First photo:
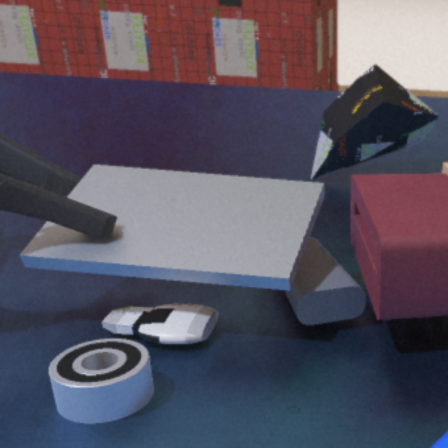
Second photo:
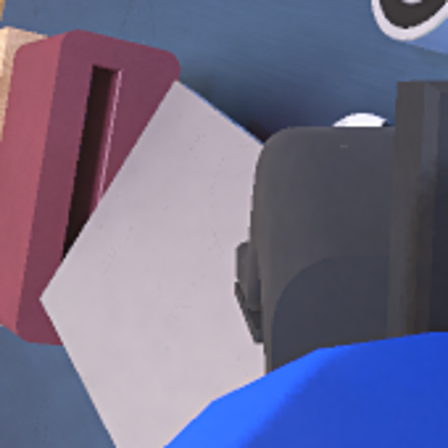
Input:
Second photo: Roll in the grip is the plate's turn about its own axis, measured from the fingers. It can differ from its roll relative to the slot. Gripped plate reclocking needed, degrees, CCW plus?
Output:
+28°
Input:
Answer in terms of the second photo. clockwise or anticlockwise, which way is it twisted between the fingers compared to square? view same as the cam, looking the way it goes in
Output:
clockwise
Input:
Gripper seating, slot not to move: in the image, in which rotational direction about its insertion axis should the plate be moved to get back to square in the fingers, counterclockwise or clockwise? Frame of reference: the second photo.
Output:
Counterclockwise
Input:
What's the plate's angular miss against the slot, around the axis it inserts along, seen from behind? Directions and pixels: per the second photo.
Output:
17 degrees clockwise
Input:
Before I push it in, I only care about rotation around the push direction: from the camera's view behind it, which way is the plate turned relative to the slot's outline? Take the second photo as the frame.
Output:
Clockwise
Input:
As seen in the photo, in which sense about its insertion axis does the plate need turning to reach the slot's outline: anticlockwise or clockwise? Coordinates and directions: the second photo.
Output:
anticlockwise
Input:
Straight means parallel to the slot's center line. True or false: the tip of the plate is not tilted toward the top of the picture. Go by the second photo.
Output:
False
